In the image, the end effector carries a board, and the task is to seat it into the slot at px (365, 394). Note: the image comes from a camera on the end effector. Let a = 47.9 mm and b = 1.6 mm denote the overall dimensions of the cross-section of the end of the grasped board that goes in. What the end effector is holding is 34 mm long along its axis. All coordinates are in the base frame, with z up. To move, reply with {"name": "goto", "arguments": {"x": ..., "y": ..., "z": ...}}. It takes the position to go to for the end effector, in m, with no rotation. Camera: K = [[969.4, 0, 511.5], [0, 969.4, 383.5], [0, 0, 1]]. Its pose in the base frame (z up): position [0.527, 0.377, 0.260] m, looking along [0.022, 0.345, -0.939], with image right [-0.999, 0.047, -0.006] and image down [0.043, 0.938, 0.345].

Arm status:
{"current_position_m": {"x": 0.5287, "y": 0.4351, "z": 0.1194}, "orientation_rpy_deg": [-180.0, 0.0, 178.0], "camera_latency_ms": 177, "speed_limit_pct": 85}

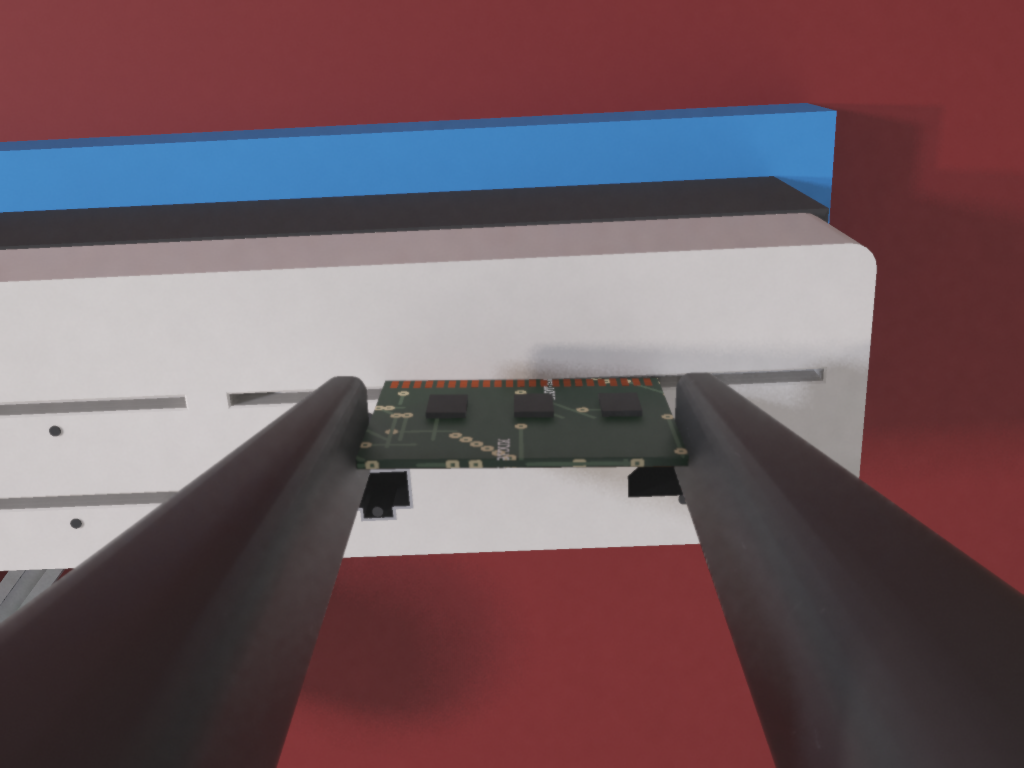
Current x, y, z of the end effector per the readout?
{"x": 0.5287, "y": 0.4351, "z": 0.1194}
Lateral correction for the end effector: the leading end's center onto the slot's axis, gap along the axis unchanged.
{"name": "goto", "arguments": {"x": 0.5564, "y": 0.4361, "z": 0.1194}}
